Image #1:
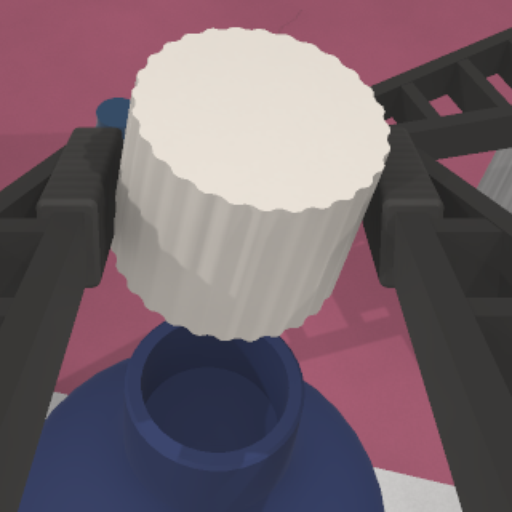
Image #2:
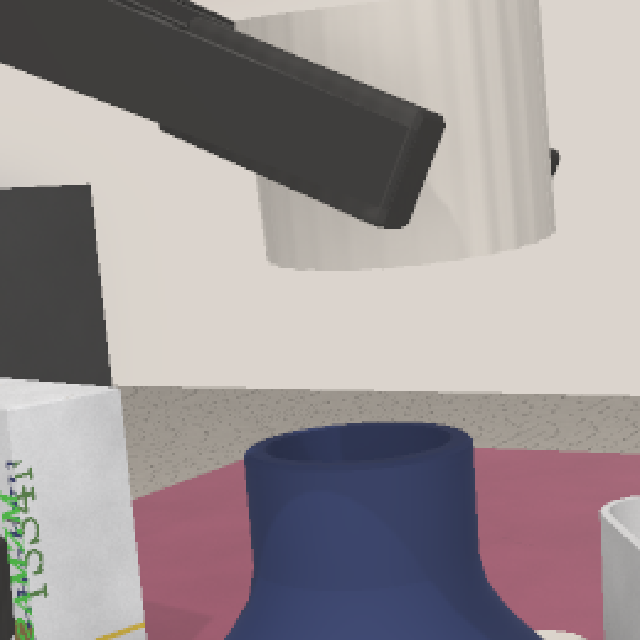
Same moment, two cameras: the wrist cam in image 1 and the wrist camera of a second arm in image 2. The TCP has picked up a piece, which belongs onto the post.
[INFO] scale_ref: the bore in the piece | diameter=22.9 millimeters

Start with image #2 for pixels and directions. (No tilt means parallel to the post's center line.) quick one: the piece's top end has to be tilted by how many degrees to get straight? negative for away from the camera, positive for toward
-5°

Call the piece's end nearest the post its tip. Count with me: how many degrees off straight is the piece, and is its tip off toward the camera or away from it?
5 degrees, away from the camera.

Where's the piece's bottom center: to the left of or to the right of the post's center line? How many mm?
6 mm right

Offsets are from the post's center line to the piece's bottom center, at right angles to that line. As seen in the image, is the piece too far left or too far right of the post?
Too far right

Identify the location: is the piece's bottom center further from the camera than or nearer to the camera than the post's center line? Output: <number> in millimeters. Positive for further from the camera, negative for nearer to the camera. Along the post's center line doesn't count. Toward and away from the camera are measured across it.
-2

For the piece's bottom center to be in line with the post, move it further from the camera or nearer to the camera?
Further

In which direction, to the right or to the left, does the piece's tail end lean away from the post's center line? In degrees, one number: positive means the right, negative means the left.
-3

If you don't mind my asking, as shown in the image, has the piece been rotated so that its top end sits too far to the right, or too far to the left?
Its top end sits 3° too far to the left.
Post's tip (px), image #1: [215, 382]
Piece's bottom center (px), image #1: [226, 241]
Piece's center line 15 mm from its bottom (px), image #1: [251, 152]
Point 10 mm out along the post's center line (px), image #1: [221, 335]
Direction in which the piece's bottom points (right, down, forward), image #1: [-0.19, 0.74, 0.65]
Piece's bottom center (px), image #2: [411, 243]
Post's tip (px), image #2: [358, 442]
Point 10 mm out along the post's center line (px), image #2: [350, 340]
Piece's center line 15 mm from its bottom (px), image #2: [393, 77]
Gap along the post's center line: 19 mm
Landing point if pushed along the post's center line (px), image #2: [423, 442]
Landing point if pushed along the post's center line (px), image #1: [214, 335]

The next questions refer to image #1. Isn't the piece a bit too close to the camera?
No
